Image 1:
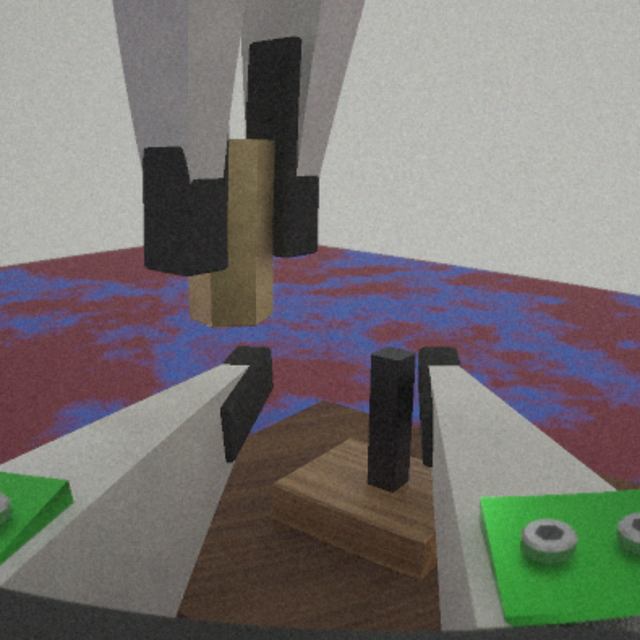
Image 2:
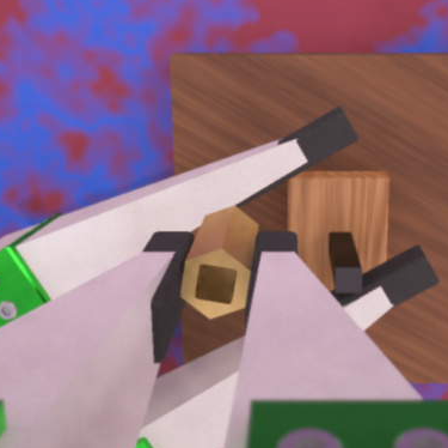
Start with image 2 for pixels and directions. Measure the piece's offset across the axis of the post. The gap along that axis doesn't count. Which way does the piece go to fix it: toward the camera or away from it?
Away from the camera, 14.9 mm.
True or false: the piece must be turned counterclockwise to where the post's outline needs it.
True
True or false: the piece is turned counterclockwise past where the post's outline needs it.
False
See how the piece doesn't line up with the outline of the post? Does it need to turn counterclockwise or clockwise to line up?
counterclockwise
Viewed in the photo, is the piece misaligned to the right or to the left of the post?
Left
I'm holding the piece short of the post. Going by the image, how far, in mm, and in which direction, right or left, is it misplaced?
26.9 mm, left
